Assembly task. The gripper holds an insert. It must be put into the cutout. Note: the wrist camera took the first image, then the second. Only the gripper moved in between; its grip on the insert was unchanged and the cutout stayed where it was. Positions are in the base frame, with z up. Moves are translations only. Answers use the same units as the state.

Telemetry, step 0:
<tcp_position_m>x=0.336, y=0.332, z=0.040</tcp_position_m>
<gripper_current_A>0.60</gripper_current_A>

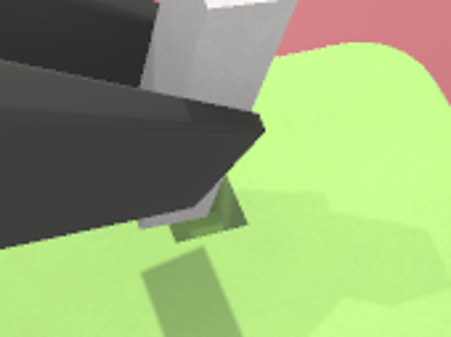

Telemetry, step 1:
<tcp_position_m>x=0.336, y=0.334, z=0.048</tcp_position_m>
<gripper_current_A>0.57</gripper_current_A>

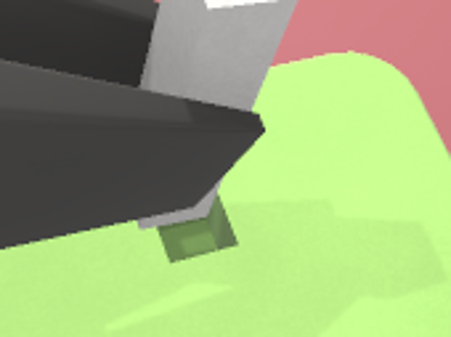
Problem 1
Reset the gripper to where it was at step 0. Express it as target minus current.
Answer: x=0.000, y=-0.002, z=-0.008

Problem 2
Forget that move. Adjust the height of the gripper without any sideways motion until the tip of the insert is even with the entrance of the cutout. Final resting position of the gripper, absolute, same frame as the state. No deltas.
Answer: x=0.336, y=0.334, z=0.033

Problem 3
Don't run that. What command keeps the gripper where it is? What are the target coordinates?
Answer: x=0.336, y=0.334, z=0.048
